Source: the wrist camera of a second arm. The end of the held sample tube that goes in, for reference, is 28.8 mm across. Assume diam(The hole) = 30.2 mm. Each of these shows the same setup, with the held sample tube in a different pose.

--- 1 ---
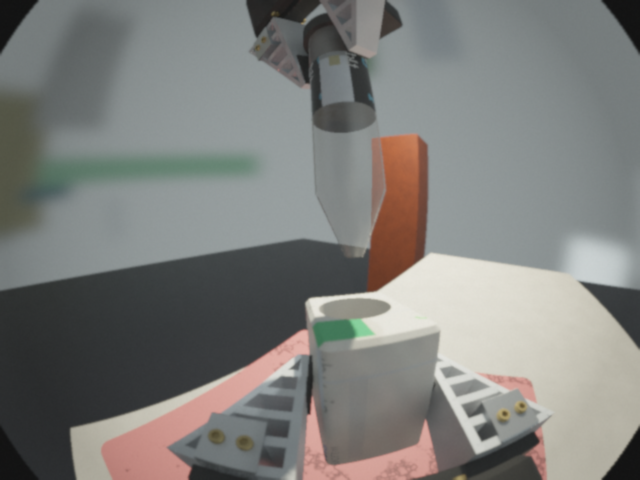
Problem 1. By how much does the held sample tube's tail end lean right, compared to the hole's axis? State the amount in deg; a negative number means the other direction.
0
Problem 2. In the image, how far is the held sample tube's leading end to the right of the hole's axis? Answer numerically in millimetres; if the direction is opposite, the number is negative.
0.2
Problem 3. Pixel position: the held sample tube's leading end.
(354, 256)
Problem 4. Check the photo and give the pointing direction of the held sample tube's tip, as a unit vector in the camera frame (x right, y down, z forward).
[0.05, 1.00, 0.00]

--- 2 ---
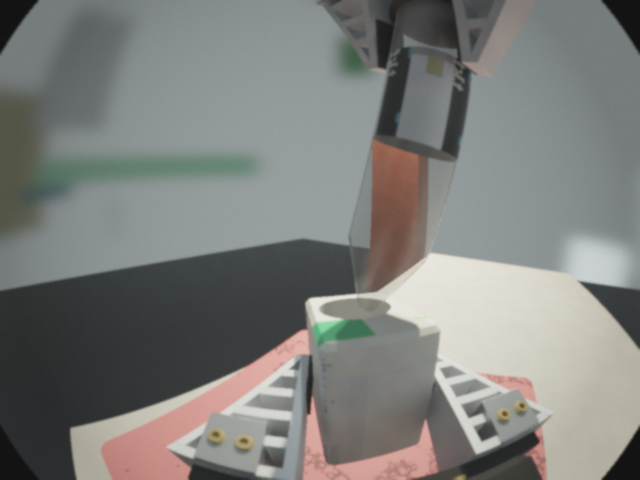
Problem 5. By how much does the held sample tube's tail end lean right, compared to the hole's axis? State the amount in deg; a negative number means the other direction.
17
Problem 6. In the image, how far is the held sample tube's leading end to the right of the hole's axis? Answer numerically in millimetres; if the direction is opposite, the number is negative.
4.8
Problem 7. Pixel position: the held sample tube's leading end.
(366, 305)
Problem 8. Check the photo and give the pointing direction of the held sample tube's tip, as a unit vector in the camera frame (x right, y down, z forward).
[-0.20, 0.92, 0.34]

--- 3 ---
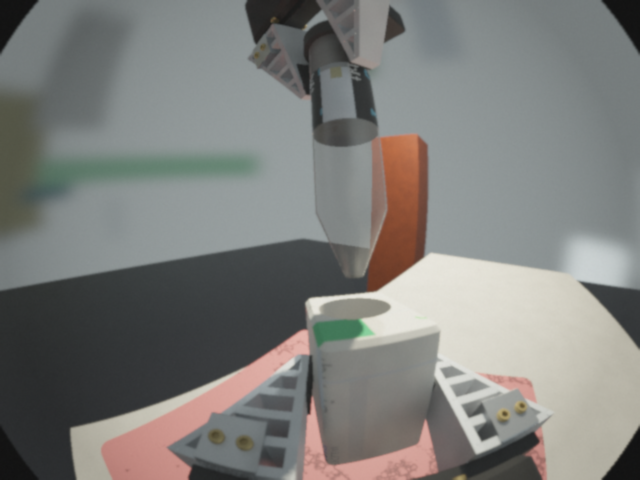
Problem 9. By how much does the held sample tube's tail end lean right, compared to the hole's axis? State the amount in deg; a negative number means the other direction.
0
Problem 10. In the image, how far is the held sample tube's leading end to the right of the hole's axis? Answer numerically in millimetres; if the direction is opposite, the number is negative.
0.0
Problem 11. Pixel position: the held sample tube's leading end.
(354, 276)
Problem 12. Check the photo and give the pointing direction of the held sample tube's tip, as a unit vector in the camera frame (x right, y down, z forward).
[0.05, 1.00, 0.00]

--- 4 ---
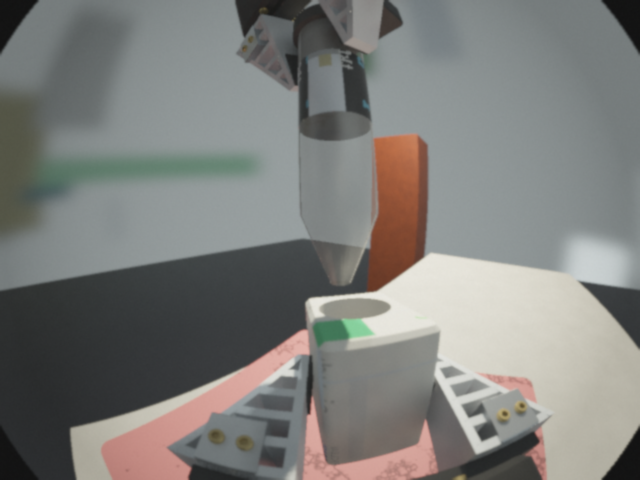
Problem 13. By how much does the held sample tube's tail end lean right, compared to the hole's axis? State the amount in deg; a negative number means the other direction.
1
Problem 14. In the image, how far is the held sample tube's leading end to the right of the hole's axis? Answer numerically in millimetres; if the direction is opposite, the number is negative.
-5.4
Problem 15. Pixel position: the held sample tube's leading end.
(340, 283)
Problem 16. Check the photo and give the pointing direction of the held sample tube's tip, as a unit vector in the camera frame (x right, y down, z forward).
[0.03, 1.00, 0.06]

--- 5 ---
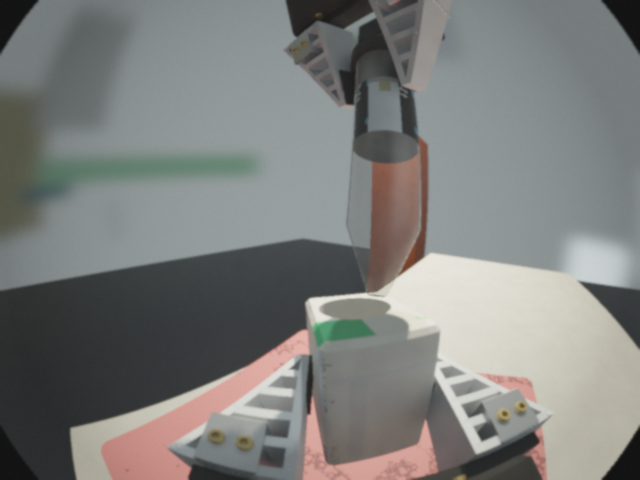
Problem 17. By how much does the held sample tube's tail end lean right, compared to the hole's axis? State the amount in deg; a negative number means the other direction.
7
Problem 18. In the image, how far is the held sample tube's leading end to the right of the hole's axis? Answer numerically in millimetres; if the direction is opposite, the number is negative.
8.7
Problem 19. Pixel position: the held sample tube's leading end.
(376, 295)
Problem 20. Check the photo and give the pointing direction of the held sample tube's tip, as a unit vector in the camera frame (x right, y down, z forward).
[-0.11, 0.99, -0.10]

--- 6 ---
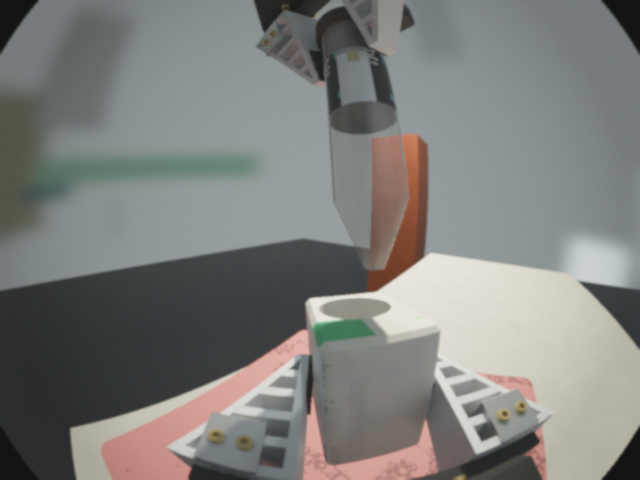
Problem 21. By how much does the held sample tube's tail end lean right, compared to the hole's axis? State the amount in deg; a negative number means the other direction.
0
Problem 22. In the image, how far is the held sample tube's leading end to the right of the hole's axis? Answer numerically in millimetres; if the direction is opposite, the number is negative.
8.0
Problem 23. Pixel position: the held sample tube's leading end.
(374, 268)
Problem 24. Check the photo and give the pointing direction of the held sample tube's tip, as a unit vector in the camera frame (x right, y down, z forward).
[0.05, 1.00, 0.00]

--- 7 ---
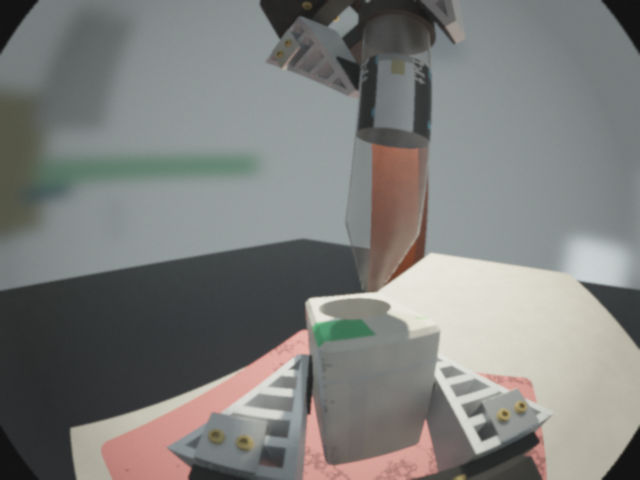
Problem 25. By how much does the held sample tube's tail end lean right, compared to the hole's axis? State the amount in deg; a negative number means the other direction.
11
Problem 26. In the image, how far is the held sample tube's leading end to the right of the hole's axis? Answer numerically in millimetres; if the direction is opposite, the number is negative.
6.7
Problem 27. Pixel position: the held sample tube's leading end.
(370, 289)
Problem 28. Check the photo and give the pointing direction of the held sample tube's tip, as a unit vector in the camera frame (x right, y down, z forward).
[-0.11, 0.97, 0.21]

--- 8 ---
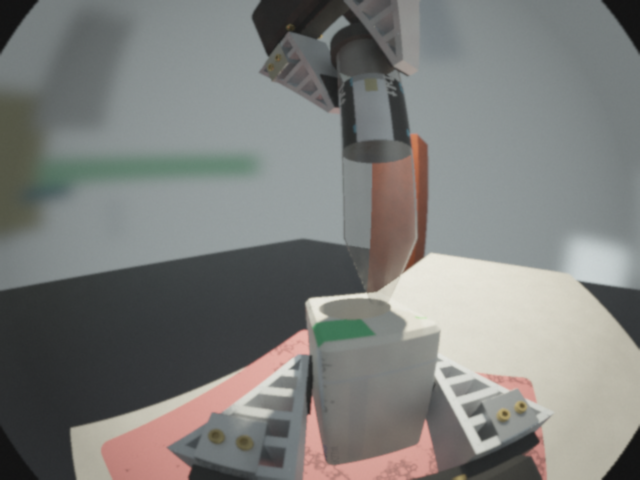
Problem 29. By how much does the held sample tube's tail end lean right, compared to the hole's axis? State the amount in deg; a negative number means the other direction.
2
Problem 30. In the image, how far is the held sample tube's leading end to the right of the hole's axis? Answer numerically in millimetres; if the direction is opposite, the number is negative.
10.0
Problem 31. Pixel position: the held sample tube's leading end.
(379, 302)
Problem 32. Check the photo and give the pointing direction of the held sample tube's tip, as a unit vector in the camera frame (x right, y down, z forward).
[0.01, 1.00, 0.03]
